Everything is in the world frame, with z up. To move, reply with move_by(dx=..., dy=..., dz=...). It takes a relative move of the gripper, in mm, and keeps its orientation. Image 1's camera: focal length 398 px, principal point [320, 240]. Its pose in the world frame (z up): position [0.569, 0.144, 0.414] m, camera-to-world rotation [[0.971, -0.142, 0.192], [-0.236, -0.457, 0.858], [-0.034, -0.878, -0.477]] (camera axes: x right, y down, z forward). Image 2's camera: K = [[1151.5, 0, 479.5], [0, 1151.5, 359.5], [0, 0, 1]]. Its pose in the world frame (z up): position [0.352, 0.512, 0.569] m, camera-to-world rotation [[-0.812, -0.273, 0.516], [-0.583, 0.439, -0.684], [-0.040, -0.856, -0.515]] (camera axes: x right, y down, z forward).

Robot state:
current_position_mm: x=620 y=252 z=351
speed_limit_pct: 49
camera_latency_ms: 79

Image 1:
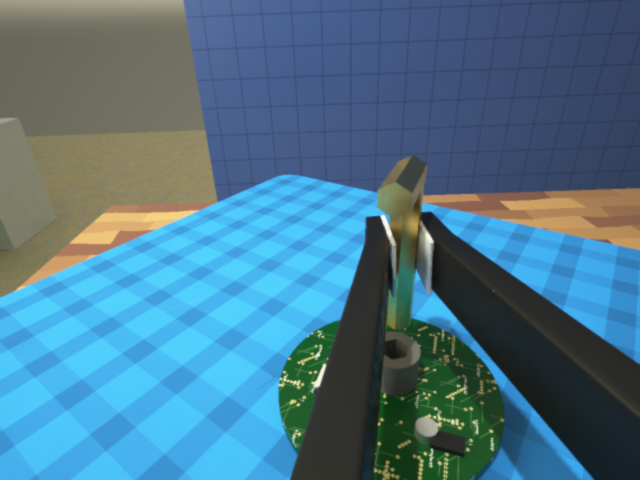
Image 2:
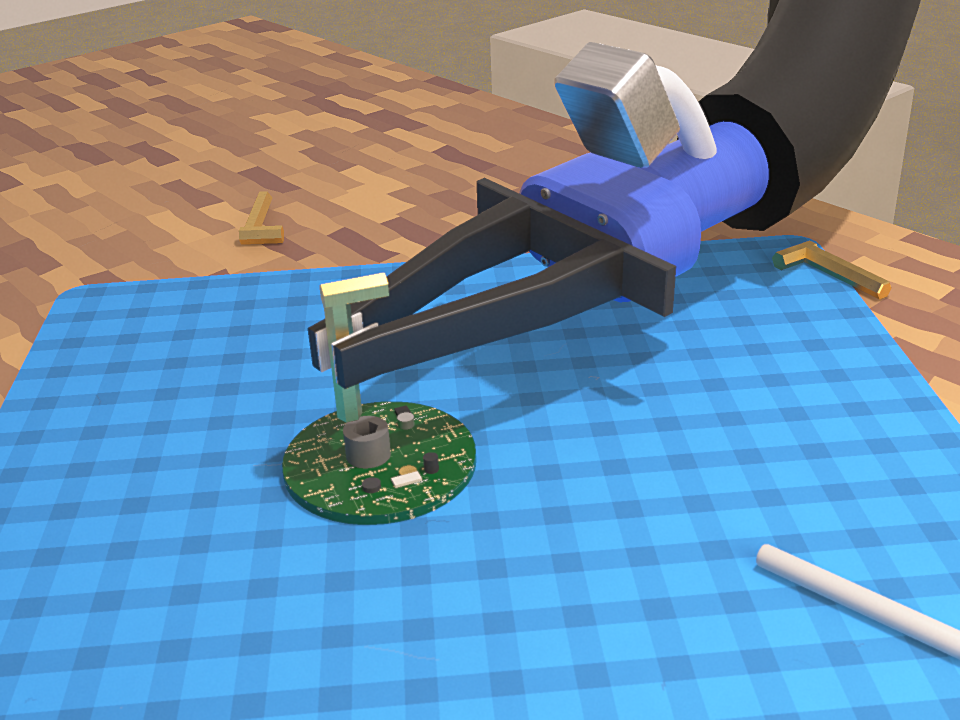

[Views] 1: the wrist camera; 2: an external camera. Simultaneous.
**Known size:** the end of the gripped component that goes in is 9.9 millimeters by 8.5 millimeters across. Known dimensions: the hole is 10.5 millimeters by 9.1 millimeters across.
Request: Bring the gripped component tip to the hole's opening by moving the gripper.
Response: move_by(dx=-3, dy=-5, dz=-7)
